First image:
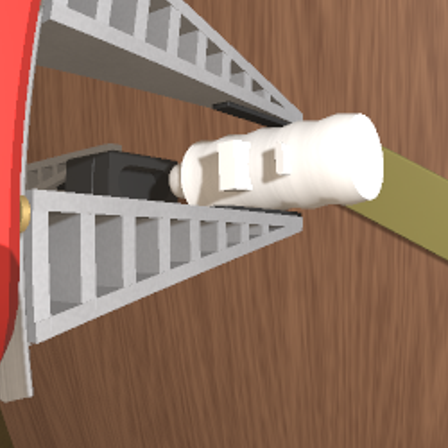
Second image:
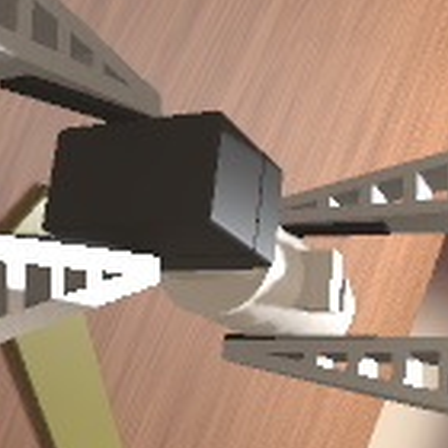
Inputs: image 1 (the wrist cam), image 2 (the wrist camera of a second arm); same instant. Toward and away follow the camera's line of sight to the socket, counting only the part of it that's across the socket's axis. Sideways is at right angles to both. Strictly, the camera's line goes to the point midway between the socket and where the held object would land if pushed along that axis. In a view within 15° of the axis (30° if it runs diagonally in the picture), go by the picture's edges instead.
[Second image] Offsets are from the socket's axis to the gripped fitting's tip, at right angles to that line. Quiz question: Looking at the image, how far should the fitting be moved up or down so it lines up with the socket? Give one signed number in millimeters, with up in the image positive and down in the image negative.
+3.9 mm

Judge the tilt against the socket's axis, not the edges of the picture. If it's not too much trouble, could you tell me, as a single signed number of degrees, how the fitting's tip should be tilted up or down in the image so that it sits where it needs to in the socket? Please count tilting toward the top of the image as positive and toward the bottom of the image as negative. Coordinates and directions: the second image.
+2.2°

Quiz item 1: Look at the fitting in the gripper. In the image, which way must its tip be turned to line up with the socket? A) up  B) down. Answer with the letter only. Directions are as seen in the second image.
A

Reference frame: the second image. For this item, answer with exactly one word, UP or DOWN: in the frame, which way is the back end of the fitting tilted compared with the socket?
UP

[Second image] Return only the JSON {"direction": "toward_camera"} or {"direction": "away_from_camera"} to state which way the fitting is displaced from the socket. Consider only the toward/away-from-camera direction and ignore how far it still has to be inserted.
{"direction": "away_from_camera"}

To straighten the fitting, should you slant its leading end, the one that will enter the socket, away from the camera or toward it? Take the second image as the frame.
away

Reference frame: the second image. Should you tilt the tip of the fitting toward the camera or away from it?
away

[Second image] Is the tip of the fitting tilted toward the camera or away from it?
toward
